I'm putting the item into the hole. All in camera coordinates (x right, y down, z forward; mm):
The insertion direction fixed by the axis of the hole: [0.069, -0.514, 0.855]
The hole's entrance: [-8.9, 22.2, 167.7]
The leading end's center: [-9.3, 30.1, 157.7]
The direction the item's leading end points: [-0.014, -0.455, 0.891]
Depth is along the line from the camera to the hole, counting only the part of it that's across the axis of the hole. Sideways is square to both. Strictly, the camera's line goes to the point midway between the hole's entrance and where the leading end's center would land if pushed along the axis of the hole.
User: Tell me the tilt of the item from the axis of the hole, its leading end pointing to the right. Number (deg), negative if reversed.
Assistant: -4
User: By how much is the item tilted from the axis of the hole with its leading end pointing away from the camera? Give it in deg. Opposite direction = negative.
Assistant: 5
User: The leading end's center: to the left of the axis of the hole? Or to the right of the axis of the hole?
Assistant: Right
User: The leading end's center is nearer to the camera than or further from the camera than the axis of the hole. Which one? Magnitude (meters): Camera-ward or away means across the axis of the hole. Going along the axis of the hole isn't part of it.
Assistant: Further, 0.002 m
